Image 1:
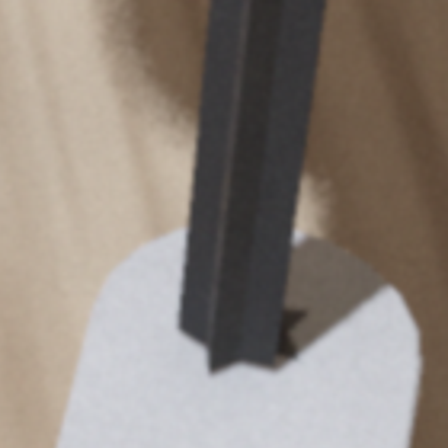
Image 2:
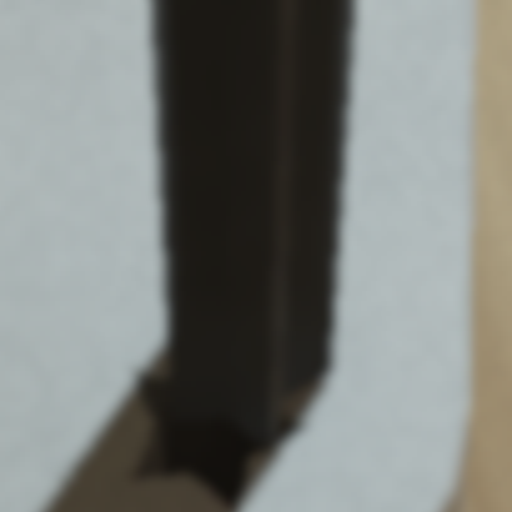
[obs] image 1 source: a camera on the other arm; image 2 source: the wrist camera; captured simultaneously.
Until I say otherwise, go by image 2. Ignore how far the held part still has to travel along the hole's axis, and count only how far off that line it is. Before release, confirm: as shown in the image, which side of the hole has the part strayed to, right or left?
Right
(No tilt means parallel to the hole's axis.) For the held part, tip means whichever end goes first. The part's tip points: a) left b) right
a
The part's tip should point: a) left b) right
b
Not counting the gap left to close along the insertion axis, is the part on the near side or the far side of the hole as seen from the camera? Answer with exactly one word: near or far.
far
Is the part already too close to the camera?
No
